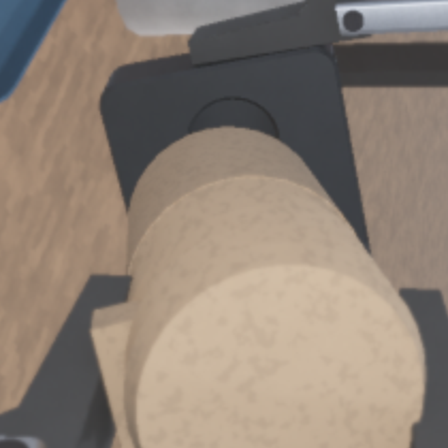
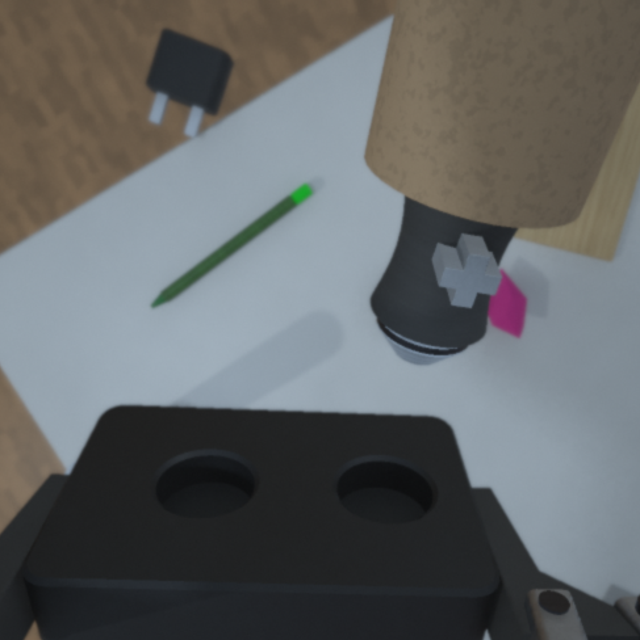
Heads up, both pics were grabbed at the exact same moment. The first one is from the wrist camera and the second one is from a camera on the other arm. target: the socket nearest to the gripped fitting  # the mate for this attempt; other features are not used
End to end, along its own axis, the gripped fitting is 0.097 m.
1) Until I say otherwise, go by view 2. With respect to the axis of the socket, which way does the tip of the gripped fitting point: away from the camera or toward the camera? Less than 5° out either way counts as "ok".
away
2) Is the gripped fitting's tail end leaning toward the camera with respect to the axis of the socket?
yes
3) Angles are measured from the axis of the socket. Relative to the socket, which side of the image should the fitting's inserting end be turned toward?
Right
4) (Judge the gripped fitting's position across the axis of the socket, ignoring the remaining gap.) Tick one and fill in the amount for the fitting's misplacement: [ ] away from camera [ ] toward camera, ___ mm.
Away from camera, 3.0 mm
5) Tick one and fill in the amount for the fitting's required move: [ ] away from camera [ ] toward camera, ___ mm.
Toward camera, 3.0 mm
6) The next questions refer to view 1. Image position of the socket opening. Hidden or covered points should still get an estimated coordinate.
(233, 141)
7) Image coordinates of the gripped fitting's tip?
(214, 180)
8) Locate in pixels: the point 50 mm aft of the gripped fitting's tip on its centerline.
(238, 259)
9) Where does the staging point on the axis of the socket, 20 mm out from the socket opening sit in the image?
(231, 175)
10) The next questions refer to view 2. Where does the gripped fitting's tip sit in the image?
(415, 350)
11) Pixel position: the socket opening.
(385, 487)
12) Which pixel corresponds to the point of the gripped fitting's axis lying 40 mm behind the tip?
(495, 106)
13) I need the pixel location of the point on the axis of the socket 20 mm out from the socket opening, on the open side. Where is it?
(396, 397)
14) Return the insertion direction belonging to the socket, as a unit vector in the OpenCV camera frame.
[-0.05, 0.85, 0.52]
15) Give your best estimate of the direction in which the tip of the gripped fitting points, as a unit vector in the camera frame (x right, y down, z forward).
[-0.18, 0.77, 0.62]
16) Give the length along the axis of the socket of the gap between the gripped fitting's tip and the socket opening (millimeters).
27.8 mm
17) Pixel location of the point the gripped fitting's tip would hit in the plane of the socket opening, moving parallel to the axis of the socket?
(397, 478)
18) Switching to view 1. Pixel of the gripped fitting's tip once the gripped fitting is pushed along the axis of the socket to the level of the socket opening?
(218, 132)
